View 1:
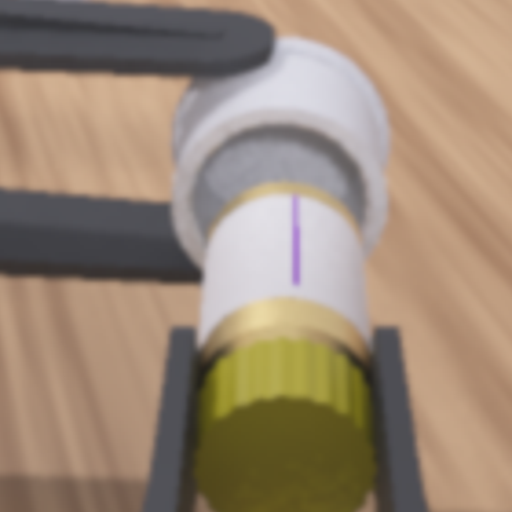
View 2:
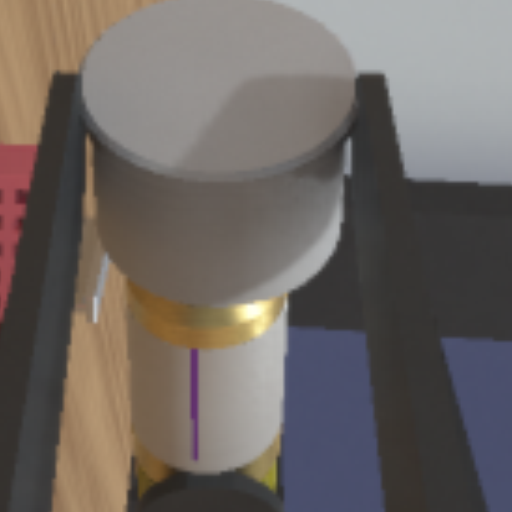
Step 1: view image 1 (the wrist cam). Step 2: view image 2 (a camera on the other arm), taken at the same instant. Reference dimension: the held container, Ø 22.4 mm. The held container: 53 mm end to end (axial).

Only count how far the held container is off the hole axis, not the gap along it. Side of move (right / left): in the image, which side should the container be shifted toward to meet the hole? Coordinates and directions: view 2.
Right
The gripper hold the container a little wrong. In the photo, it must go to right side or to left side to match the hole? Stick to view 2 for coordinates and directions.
Right side
